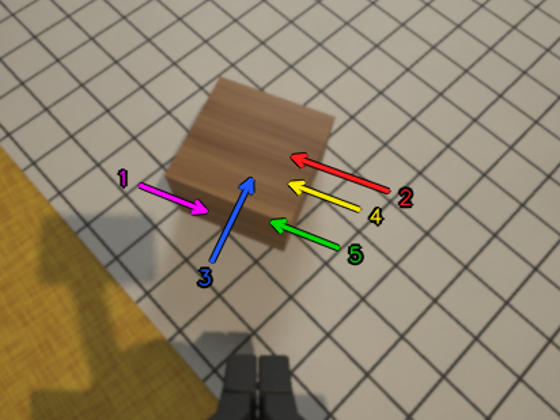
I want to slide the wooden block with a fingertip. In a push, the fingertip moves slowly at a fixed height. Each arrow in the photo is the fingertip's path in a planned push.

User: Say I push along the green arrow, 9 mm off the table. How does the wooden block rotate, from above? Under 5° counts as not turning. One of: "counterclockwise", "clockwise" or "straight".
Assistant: clockwise
